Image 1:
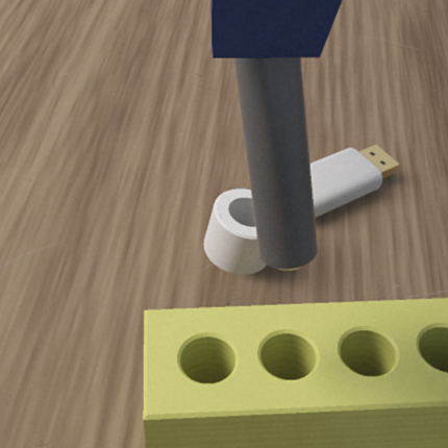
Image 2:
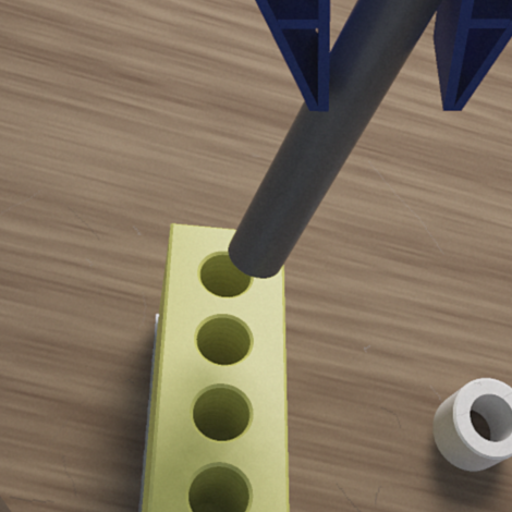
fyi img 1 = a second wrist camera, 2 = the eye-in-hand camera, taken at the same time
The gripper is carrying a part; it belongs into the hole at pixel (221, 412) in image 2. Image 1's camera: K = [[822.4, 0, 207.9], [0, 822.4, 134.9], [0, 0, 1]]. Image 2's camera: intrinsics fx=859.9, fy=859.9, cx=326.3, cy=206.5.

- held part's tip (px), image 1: (288, 256)
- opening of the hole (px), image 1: (368, 351)
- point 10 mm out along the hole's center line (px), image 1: (374, 320)
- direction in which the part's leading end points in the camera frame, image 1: [0.13, 0.88, 0.46]
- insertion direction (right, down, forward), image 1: [0.00, 0.77, 0.64]
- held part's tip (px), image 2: (252, 260)
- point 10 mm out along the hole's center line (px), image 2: (228, 390)
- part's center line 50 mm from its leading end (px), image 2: (369, 52)
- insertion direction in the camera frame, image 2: [-0.22, 0.61, 0.76]
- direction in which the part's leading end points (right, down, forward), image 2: [-0.41, 0.67, 0.62]
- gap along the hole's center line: 27.8 mm
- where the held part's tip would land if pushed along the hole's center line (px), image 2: (232, 333)
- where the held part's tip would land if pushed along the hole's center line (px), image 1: (280, 347)
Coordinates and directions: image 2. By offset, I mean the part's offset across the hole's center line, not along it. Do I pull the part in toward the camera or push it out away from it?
Pull it in toward the camera, 18.0 mm.
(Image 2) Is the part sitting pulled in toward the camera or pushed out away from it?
Pushed out away from the camera, 18.0 mm.
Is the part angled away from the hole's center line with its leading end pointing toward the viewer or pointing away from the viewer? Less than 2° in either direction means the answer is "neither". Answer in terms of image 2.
toward
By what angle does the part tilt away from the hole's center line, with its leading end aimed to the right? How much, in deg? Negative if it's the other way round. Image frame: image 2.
-10.1
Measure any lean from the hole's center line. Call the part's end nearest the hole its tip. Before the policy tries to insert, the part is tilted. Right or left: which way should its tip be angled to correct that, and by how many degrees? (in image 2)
Right, 10.1 degrees
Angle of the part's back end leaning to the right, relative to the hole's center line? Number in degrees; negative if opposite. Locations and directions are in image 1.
-10.4
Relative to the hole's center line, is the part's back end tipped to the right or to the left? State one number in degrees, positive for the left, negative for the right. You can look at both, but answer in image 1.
+10.4
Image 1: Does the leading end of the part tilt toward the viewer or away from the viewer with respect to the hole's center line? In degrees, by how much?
toward, 9.7°
